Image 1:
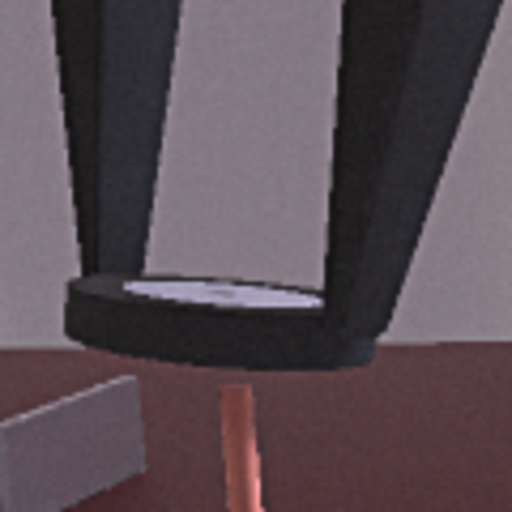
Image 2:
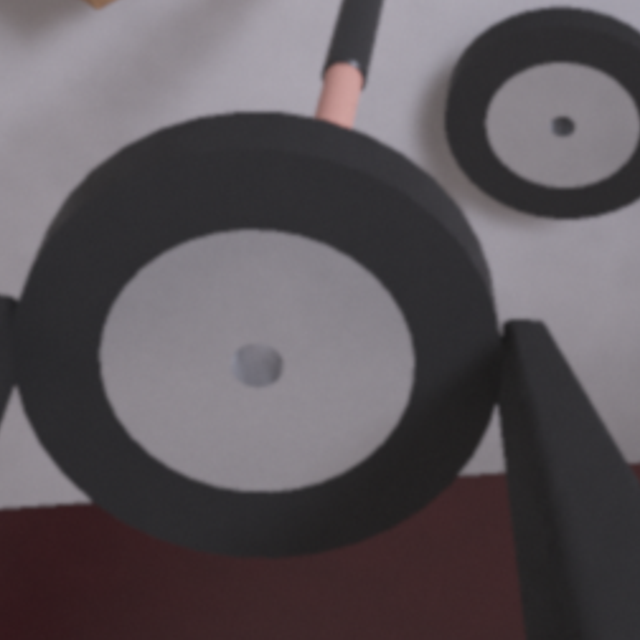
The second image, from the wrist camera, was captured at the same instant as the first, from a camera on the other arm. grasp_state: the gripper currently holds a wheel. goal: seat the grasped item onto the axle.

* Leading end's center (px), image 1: (217, 345)
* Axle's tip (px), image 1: (235, 386)
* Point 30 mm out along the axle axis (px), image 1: (222, 227)
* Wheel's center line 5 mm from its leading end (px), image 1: (219, 319)
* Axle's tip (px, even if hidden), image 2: (297, 267)
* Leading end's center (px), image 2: (263, 314)
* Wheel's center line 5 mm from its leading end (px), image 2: (260, 339)
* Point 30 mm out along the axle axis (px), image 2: (251, 454)
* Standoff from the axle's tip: 8.0 mm
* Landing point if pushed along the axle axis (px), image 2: (275, 270)
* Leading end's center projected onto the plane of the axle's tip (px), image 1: (220, 386)
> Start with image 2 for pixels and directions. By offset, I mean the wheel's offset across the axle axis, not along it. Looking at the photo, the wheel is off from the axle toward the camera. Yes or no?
No
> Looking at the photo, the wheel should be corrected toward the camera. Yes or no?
Yes
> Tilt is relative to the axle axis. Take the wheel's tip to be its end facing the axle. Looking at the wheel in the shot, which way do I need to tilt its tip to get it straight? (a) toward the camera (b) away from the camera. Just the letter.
a
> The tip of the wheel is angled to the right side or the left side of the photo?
It is angled to the left side.
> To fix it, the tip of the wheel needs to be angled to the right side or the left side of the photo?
It needs to be angled to the right side.
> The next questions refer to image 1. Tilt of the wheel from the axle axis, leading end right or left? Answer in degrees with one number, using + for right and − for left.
-10.5
